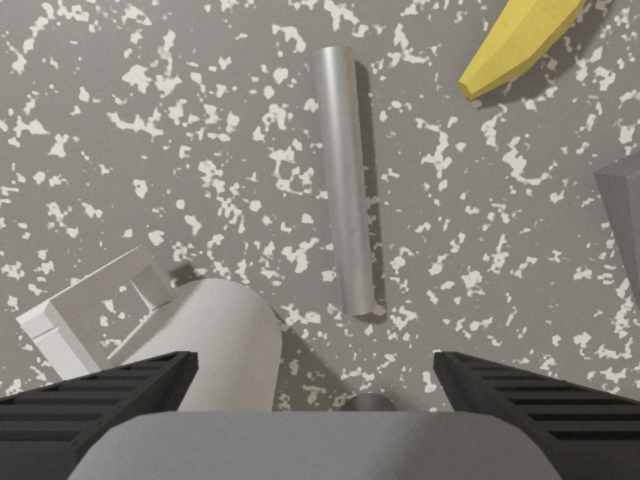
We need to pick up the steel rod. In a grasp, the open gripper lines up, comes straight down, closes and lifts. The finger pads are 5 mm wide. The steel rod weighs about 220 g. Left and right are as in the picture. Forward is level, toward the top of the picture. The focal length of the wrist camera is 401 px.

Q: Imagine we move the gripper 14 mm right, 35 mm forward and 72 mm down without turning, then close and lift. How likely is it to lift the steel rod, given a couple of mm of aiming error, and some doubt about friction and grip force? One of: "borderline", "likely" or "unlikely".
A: unlikely

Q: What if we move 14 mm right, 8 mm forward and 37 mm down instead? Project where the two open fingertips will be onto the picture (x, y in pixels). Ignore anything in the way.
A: [268, 281] and [444, 282]

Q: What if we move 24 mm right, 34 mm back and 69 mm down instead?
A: [302, 344] and [437, 345]

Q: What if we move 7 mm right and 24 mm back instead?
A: [230, 440] and [451, 440]

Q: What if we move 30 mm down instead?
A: [224, 311] and [407, 311]
